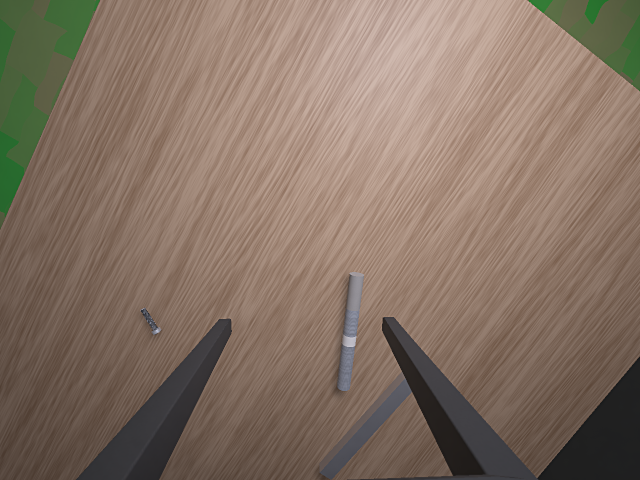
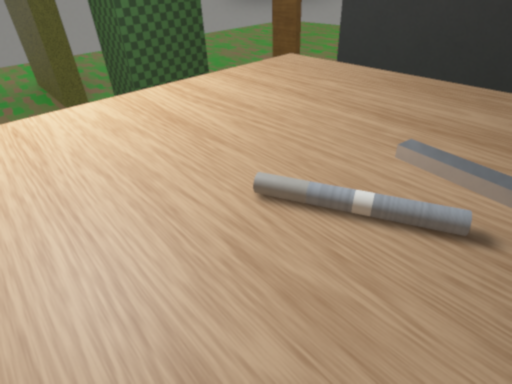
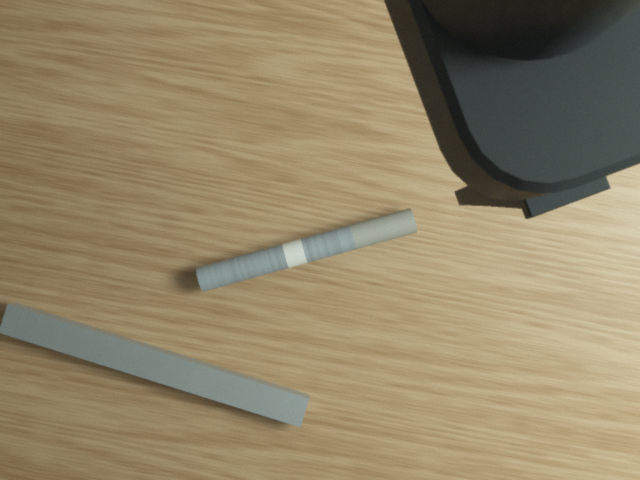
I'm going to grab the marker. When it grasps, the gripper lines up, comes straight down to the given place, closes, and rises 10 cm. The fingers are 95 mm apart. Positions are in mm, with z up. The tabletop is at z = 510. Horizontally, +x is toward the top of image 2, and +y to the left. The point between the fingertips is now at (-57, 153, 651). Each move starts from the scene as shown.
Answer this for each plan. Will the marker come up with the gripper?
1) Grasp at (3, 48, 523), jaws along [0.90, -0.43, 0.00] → No.
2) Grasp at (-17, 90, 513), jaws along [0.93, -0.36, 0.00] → Yes.
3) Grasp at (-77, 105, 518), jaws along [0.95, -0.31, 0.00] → No.
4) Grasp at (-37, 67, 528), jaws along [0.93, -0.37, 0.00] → No.
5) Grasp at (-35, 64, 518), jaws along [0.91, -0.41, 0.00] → Yes.
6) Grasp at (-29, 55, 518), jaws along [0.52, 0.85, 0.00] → No.
